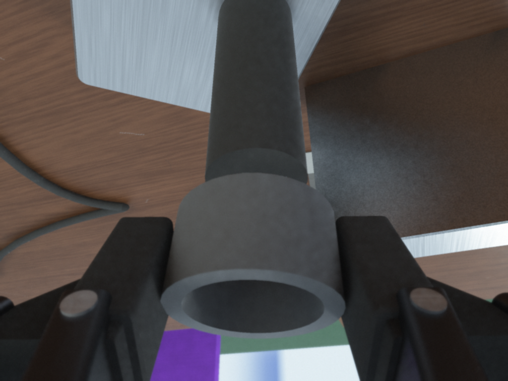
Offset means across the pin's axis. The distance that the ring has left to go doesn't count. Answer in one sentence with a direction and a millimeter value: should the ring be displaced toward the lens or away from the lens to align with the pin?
It should be displaced 1 mm away from the lens.

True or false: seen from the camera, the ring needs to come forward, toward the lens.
False

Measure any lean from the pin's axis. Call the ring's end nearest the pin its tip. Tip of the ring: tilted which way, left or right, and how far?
2.0° to the right

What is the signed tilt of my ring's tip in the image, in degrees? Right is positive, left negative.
2.0°

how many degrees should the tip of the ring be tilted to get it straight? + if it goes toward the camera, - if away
+4.8°
